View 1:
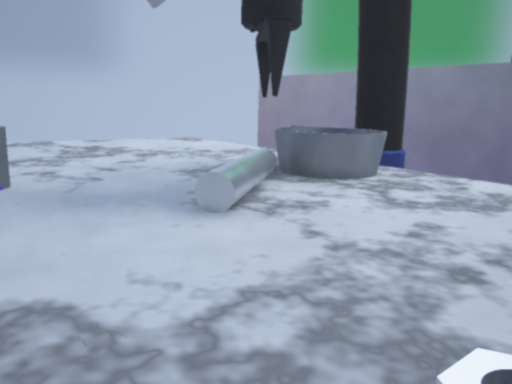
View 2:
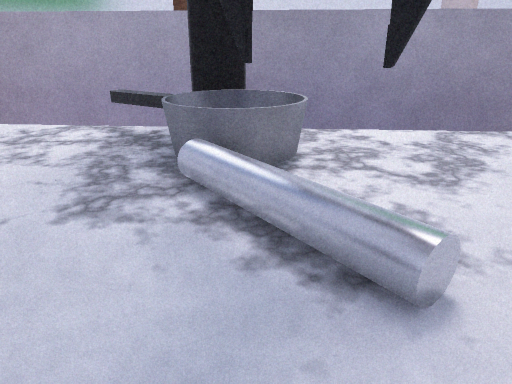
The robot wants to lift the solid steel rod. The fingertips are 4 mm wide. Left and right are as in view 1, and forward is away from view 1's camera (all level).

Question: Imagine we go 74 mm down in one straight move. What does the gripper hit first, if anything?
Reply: The solid steel rod
